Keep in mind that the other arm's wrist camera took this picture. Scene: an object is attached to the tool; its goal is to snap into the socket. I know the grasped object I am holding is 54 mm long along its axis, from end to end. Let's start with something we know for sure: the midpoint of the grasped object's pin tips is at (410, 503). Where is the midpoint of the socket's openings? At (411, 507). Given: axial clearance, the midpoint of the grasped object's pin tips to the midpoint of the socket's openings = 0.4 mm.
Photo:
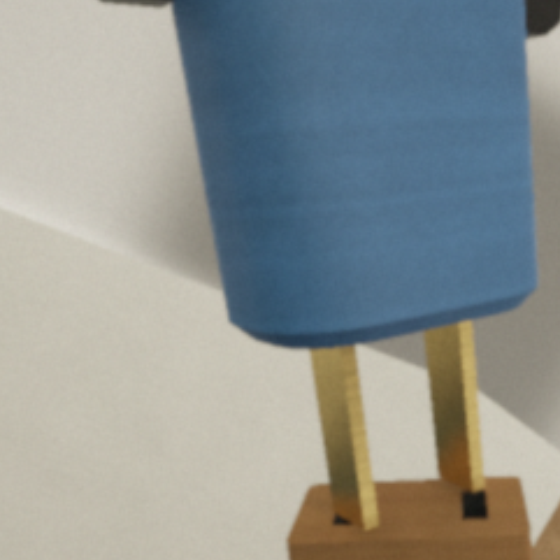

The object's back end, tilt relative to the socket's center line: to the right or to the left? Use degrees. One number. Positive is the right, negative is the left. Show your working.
Tip at (410, 503)
30 mm back along its center line: (375, 190)
If it were straight, that would be at (389, 189)
The difference has a component of 14.5 px to the left
At about 11.37 px/mm, that's 14.5 / 11.37 = 1.3 mm
Its back end leans asin(1.3 / 30) = 2° that way, so its tip points to the right
Answer: -2

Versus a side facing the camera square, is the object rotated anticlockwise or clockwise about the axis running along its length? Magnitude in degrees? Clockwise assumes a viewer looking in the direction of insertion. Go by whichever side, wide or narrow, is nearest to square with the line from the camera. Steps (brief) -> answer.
Across its tip, its midline runs from (349, 524) to (466, 483)
Square to the camera, that would run from (340, 511) to (480, 495)
So it's rolled about 31° anticlockwise
Answer: Anticlockwise, 31°

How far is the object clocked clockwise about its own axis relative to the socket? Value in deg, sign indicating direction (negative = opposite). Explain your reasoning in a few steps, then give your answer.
Across its tip, its midline runs from (349, 524) to (466, 483)
Matched to the socket, that would run from (340, 508) to (480, 497)
So it's rolled about 36° anticlockwise
Answer: -36

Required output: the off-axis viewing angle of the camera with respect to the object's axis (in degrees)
68°

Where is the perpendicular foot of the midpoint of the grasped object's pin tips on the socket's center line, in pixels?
(411, 503)

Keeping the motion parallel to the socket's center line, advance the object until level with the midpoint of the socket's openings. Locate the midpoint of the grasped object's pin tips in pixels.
(411, 507)

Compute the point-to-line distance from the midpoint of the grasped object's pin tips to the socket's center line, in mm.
0.1 mm
